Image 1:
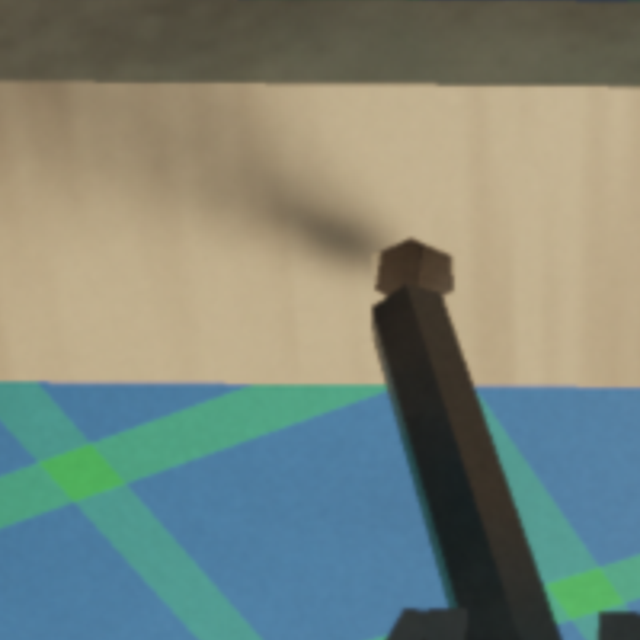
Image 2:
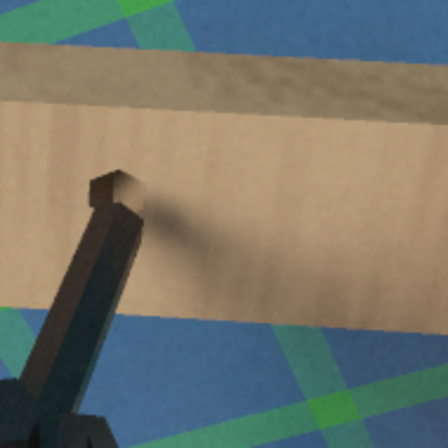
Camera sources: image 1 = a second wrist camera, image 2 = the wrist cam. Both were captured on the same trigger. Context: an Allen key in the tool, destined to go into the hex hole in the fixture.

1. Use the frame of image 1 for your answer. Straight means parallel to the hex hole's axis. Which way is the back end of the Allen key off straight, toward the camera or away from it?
Toward the camera, by 3°.

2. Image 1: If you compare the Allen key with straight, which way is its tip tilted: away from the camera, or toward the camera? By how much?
Away from the camera, 3 degrees

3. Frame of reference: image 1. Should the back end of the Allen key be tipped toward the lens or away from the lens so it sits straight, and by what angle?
Away from the lens, 3°

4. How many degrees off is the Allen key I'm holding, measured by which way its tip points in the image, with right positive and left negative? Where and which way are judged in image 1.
-17°
